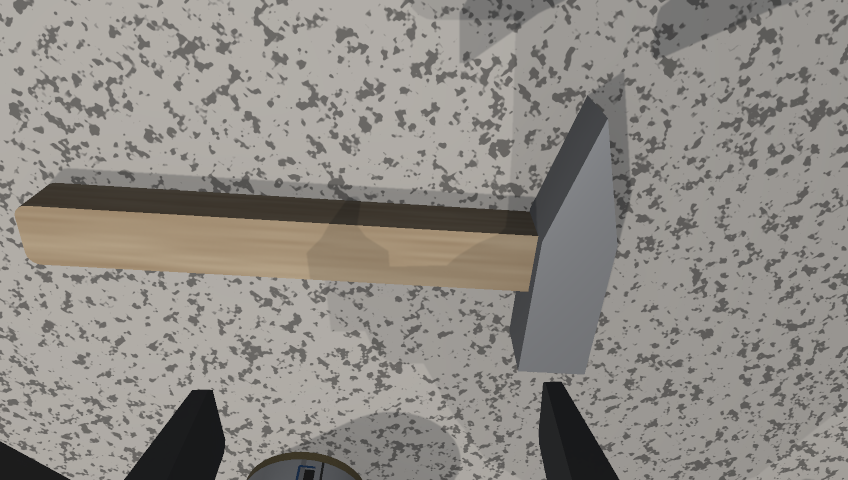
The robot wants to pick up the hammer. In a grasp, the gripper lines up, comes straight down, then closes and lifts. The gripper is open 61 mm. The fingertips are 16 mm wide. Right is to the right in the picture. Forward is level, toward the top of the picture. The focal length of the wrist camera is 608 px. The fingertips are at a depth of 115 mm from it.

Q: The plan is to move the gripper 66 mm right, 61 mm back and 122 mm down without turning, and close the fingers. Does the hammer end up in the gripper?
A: Yes.
